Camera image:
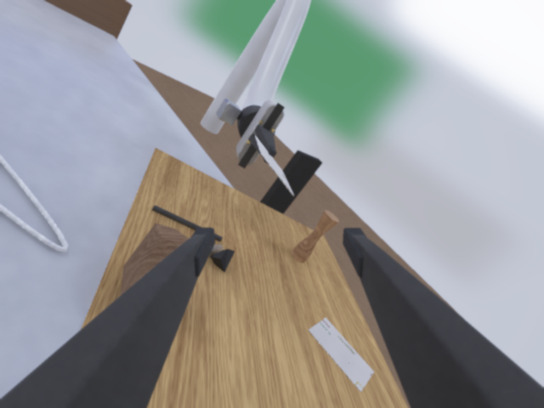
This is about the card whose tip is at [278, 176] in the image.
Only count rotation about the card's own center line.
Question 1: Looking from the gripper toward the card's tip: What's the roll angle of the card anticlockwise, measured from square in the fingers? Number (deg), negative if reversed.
19.9

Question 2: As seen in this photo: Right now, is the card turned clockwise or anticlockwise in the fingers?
clockwise

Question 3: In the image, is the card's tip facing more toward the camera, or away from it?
toward
